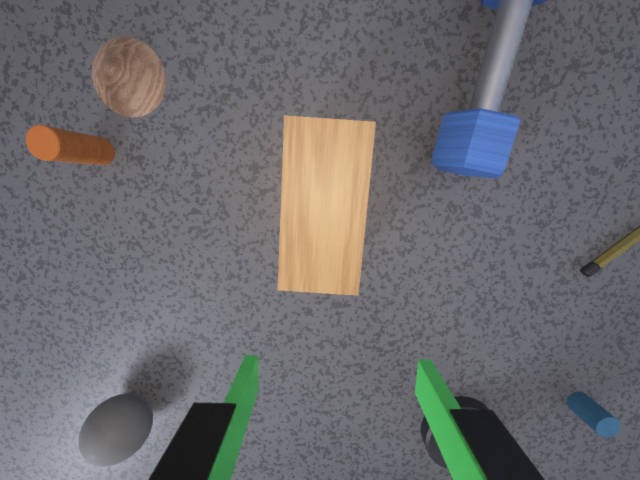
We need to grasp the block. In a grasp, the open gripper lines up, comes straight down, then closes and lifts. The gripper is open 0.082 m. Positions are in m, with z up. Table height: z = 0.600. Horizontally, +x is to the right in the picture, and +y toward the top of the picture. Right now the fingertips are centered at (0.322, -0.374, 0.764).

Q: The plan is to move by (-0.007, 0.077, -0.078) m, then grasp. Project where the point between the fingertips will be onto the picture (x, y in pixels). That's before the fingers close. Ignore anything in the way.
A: (323, 211)

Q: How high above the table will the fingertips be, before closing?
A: 0.085 m

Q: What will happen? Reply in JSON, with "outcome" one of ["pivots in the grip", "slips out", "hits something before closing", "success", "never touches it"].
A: {"outcome": "success"}

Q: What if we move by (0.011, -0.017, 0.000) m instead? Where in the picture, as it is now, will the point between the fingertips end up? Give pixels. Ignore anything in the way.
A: (357, 402)
